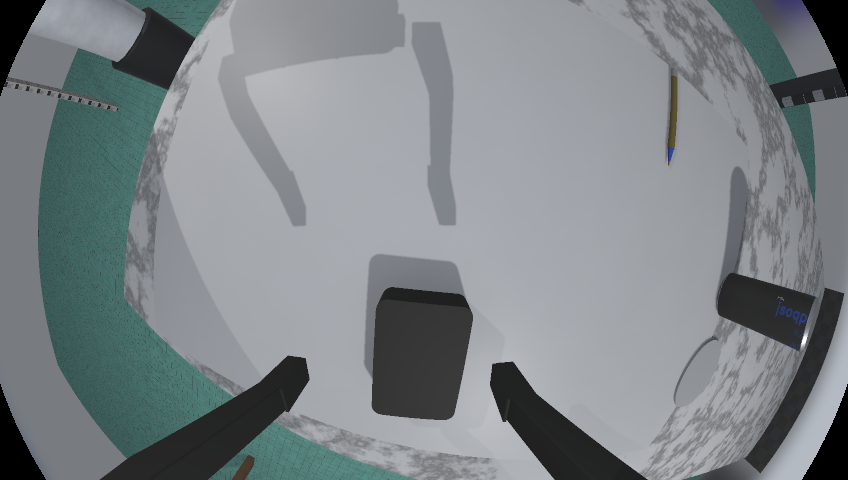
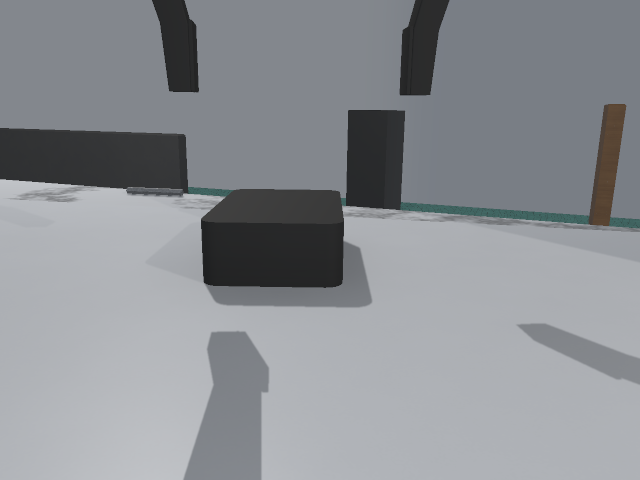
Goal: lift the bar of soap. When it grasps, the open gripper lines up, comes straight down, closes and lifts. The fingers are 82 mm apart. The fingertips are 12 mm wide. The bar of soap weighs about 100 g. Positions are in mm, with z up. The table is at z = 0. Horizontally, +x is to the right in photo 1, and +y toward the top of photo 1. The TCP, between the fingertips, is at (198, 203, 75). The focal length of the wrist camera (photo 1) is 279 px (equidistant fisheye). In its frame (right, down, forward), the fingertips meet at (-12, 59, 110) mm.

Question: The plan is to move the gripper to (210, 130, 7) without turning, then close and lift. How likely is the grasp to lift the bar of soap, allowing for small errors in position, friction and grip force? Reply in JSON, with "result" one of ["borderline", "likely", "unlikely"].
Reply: {"result": "unlikely"}

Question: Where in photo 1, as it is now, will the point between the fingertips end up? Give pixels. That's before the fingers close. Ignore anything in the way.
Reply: (424, 403)

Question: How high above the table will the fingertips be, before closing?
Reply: 7 mm
